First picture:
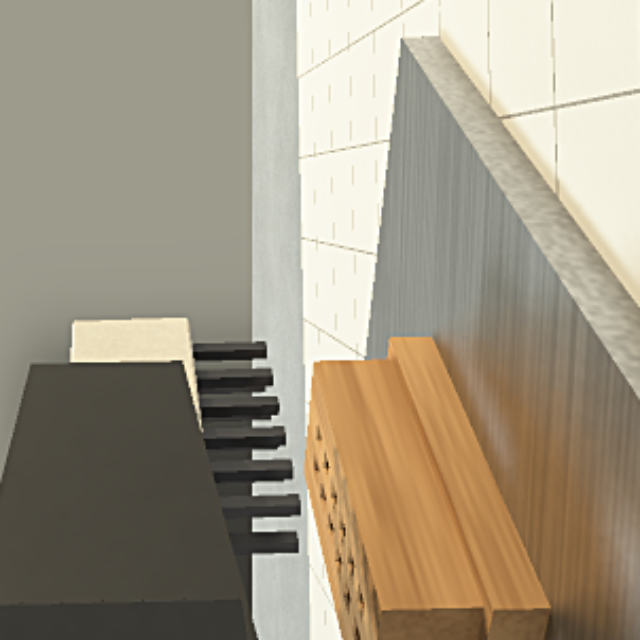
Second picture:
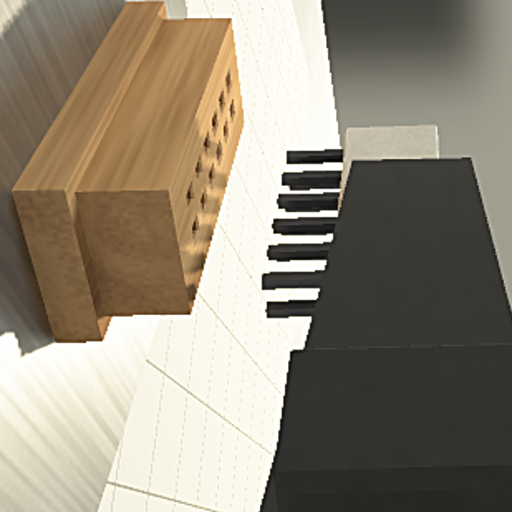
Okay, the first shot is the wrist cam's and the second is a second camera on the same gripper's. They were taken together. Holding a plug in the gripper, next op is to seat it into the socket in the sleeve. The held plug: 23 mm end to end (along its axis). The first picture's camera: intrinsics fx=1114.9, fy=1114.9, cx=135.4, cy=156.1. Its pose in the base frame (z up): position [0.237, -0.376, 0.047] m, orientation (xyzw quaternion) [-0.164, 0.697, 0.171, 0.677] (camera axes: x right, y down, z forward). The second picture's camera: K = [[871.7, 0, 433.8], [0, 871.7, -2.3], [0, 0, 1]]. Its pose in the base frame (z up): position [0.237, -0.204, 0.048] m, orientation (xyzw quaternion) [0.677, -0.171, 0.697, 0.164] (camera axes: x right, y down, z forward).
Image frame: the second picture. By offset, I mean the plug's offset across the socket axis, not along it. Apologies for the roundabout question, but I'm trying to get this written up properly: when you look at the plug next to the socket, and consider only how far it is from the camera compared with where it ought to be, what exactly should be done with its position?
Move it closer to the camera

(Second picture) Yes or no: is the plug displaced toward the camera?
No

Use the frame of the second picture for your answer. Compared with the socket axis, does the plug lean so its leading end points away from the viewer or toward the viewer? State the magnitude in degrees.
1 deg away

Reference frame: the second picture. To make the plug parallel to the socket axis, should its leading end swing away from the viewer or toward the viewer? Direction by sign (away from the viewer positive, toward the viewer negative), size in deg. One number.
-1

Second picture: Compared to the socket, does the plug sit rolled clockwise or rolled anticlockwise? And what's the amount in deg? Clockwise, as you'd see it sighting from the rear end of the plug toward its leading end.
0 deg

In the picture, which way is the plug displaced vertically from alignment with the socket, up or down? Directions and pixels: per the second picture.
Down

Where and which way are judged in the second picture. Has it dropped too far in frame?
Yes
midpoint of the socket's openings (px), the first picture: x=336, y=529
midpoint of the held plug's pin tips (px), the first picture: x=280, y=438
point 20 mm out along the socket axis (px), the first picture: x=166, y=533
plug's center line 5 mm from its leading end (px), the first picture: x=236, y=439
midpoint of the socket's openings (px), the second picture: x=213, y=149
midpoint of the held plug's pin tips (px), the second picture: x=277, y=227
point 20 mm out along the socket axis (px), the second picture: x=362, y=146
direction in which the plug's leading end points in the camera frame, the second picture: [-1.00, 0.03, -0.02]
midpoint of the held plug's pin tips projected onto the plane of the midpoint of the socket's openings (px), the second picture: x=225, y=228
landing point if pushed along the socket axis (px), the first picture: x=345, y=436

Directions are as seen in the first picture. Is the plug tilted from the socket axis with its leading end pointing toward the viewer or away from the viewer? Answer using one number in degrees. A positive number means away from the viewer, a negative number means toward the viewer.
-1

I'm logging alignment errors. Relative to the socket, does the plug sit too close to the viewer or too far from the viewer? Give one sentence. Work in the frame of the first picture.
It sits too close to the viewer.

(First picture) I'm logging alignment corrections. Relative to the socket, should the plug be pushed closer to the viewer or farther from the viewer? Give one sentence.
It should be pushed farther from the viewer.
